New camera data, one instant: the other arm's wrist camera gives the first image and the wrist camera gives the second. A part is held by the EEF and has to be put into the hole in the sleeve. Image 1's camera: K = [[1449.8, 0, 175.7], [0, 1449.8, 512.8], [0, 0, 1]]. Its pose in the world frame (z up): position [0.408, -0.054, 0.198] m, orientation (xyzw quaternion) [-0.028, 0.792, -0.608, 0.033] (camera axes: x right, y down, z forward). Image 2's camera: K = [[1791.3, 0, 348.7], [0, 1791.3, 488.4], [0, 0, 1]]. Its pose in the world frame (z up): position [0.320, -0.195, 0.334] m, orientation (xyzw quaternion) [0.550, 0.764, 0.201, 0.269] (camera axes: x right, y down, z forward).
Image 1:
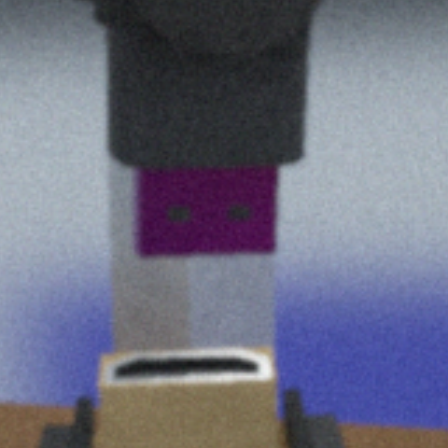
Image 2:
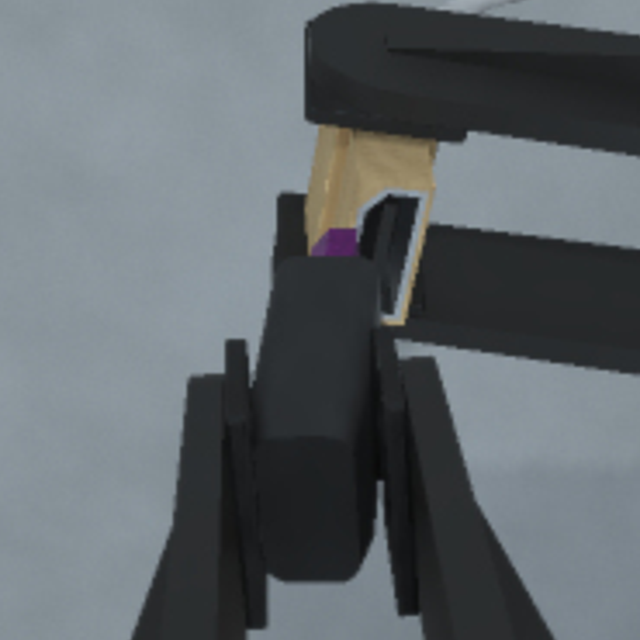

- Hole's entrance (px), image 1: [187, 366]
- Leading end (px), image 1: [202, 252]
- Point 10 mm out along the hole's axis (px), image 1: [183, 271]
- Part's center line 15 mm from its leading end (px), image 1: [206, 97]
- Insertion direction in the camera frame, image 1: [0.04, 0.87, 0.50]
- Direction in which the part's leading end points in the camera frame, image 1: [-0.01, 0.93, 0.37]
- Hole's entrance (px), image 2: [381, 254]
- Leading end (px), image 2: [338, 289]
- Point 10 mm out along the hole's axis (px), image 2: [389, 311]
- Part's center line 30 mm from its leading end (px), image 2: [313, 470]
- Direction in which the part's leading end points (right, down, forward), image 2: [0.07, -0.61, 0.79]
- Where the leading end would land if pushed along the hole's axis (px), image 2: [332, 233]
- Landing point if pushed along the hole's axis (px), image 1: [205, 344]

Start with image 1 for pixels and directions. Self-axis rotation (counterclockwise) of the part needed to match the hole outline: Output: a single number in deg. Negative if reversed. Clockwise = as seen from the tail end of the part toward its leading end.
-13

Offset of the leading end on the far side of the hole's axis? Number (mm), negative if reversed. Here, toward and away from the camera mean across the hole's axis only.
+5.5

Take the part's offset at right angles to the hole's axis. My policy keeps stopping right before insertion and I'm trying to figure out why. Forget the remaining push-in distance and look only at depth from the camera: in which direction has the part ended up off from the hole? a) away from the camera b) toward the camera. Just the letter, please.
a

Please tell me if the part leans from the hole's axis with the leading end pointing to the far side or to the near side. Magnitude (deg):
Near side, 8 degrees

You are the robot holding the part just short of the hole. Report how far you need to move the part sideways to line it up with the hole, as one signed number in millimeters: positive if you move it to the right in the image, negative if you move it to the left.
-2.0 mm

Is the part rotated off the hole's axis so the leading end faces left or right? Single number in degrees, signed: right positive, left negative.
-3

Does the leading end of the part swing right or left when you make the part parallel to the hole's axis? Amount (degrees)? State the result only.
Right, 3 degrees

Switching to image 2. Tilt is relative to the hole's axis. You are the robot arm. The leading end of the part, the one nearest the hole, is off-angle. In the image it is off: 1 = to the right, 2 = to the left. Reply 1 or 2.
1

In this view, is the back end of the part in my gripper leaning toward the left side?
Yes

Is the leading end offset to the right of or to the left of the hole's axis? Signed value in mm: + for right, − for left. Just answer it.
-4.8

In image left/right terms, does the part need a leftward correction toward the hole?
No
